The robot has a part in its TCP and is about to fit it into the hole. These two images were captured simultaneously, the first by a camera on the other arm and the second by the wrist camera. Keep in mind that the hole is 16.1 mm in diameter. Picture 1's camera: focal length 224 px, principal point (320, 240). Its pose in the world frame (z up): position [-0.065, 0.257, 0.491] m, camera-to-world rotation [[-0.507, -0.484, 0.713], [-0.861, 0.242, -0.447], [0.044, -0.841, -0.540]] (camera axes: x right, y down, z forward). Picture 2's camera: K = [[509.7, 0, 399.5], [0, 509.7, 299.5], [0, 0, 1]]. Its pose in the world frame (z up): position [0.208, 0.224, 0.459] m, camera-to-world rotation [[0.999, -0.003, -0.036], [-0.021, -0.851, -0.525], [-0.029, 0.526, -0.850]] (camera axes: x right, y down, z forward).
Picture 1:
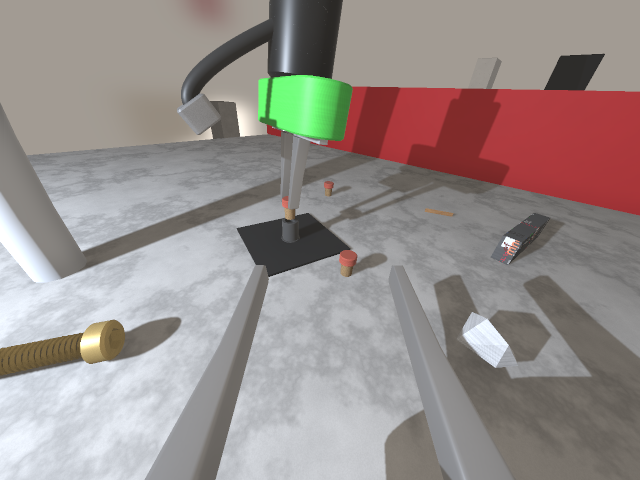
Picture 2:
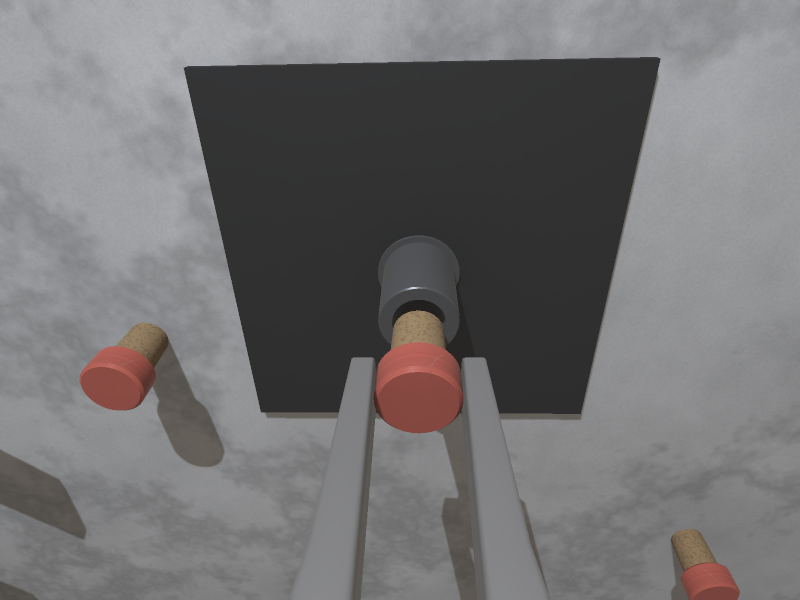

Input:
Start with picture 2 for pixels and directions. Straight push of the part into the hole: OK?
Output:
Yes. It's lined up and straight, so guide it straight in.
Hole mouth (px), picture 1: (290, 220)
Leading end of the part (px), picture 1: (290, 217)
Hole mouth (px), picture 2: (418, 322)
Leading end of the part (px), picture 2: (418, 331)
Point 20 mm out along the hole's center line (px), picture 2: (419, 365)
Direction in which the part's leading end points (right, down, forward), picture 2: [0.03, -0.52, 0.85]
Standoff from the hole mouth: 4.5 mm
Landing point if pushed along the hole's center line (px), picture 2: (418, 323)
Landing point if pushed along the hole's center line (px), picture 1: (290, 220)
